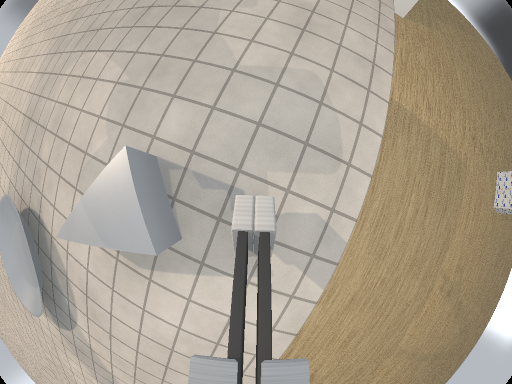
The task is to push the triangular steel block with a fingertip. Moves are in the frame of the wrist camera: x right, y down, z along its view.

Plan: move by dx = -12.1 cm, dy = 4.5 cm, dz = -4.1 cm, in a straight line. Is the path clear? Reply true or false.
false

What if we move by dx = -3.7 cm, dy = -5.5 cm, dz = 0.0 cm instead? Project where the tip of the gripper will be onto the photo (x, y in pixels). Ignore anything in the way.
(194, 119)
